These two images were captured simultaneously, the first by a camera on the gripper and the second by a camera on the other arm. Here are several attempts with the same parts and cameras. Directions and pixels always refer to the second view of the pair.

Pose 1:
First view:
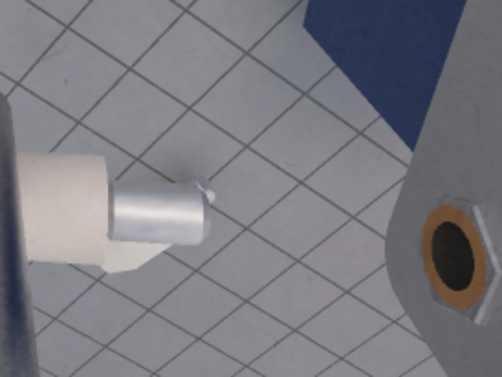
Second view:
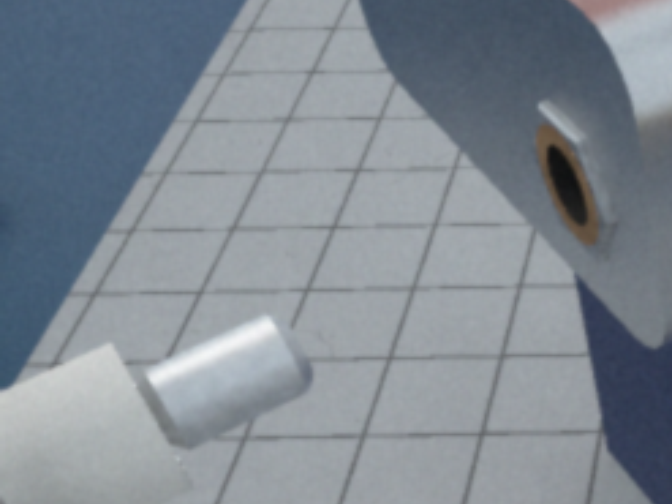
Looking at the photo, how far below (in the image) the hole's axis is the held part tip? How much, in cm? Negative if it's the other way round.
0.52
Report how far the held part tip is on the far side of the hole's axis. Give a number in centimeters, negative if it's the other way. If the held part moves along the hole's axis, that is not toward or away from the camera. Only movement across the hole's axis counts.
0.39
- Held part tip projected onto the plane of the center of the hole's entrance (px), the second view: (576, 237)

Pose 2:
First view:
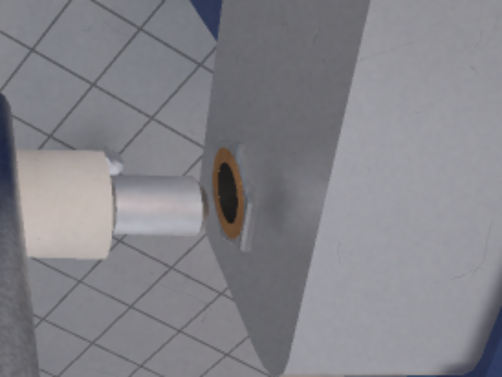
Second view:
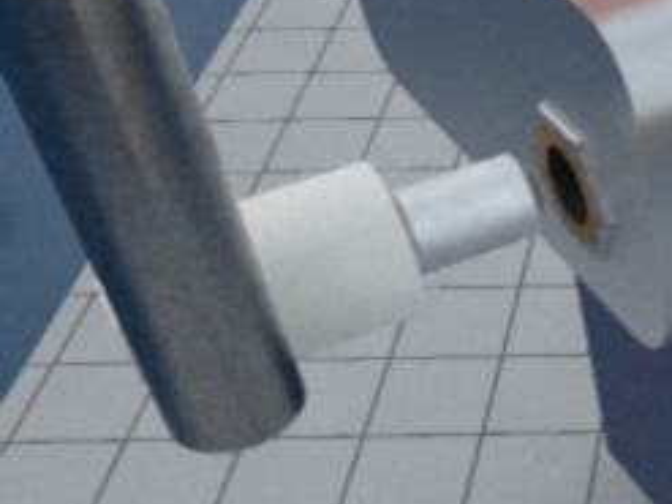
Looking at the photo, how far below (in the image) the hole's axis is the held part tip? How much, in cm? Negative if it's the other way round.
-0.07
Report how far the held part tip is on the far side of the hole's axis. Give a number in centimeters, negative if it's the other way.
-0.17
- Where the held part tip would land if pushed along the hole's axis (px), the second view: (569, 176)
